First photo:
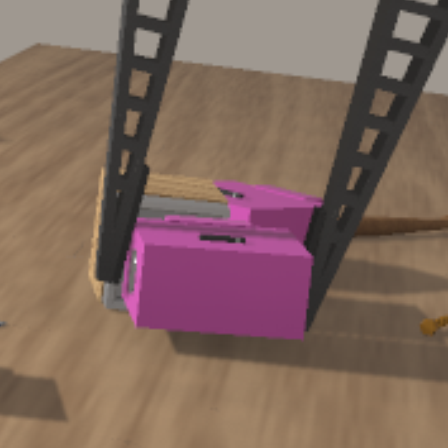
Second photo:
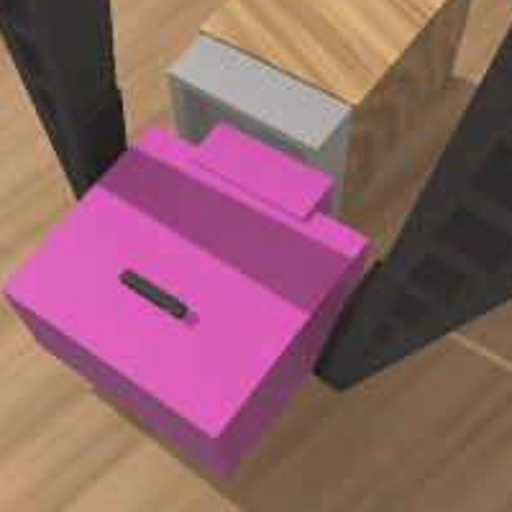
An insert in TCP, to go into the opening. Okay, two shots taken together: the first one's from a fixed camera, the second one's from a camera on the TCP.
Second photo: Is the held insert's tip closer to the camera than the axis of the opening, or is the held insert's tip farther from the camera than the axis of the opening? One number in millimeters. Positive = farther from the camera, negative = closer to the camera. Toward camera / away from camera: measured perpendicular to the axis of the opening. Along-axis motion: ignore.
-5.4
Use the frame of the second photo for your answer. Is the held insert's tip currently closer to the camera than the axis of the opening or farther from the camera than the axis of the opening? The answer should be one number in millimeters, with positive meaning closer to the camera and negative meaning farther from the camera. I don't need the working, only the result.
5.4
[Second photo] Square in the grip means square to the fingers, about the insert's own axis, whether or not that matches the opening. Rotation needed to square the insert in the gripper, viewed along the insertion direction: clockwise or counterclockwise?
Clockwise
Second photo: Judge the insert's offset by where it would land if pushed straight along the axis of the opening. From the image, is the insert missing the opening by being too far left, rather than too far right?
No
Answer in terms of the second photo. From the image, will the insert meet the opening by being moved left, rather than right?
Yes
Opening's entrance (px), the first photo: x=167, y=259
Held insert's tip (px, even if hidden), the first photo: x=202, y=258
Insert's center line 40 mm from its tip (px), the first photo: x=220, y=286
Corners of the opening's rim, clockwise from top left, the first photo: x=127, y=208, x=220, y=218, x=208, y=309, x=115, y=299
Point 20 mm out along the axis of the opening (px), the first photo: x=175, y=272
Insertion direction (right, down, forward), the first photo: [-0.02, -0.22, 0.97]
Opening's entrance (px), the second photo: x=242, y=166
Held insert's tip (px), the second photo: x=278, y=189
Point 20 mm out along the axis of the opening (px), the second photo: x=178, y=239
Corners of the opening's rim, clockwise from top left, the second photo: x=179, y=87, x=302, y=152, x=298, y=237, x=193, y=177
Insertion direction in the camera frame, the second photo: [0.62, -0.74, 0.28]
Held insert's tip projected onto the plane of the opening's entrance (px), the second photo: x=283, y=184
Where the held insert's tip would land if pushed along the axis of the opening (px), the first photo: x=201, y=257
